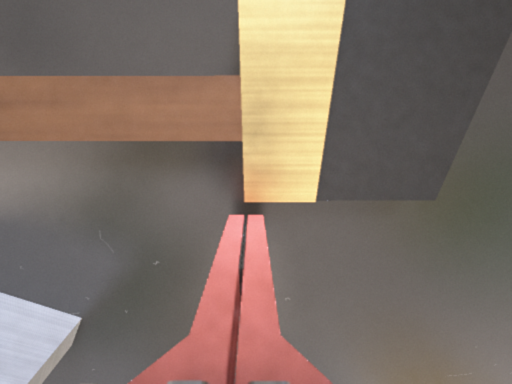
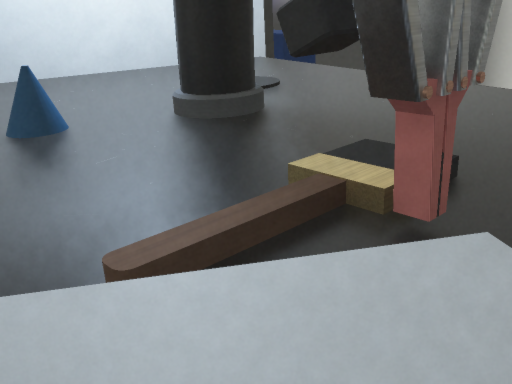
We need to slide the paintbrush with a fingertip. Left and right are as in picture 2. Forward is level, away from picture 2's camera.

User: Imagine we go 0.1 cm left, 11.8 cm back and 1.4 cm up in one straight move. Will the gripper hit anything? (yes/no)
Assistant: no
